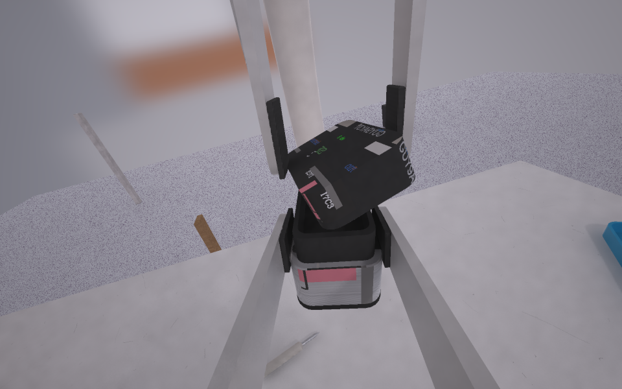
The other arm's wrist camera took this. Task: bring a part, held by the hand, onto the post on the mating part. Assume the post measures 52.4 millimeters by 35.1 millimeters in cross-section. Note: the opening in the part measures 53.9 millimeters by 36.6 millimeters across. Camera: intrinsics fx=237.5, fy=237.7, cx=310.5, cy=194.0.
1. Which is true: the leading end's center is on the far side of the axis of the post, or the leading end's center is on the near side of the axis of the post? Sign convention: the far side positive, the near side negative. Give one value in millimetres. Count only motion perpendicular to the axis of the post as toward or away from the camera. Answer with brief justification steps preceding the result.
Leading end at x=345, y=180, post at x=331, y=201
Gap along the axis ≈ 13.3 mm
Pushed straight on, it lands at x=346, y=204
Its miss has a component of 4.0 px to the near side
Scale that way ≈ 1.13 px/mm
Offset = 4.0 / 1.13 = 3.5 mm
Answer: -3.5
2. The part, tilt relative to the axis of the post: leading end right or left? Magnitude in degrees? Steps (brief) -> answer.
Leading end at x=345, y=180
10 mm back along its center line: x=336, y=162
If it were straight, that would be at x=345, y=159
The difference has a component of 8.4 px left
At about 2.33 px/mm, that's 8.4 / 2.33 = 3.6 mm
Its rear end leans asin(3.6 / 10) = 21° that way, so its leading end points right
Answer: 21° right
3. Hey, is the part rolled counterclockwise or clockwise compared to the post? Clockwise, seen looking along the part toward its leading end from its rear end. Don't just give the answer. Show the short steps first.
Across its leading end, its midline runs from x=308, y=202 to x=383, y=157
Matched to the post, that would run from x=307, y=196 to x=388, y=162
So it's rolled about 17° counterclockwise
Answer: counterclockwise
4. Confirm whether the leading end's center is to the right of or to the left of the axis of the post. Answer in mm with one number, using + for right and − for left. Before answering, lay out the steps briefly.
Leading end at x=345, y=180, post at x=331, y=201
Gap along the axis ≈ 13.3 mm
Pushed straight on, it lands at x=346, y=204
Its miss has a component of 15.4 px right
Scale that way ≈ 2.06 px/mm
Offset = 15.4 / 2.06 = 7.5 mm
Answer: 7.5
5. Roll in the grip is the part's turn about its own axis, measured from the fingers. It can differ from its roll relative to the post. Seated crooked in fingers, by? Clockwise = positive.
-17°
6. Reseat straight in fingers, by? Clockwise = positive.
+17°
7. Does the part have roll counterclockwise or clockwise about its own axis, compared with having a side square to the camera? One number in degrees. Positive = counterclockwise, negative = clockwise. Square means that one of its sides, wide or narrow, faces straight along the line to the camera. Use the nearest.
10
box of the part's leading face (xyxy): [297, 145, 424, 236]
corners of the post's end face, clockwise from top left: x=300, y=179, x=359, y=174, x=378, y=234, x=291, y=239
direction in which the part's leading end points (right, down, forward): [0.46, 0.77, 0.45]
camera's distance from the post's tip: 11.9 cm
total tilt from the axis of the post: 21°
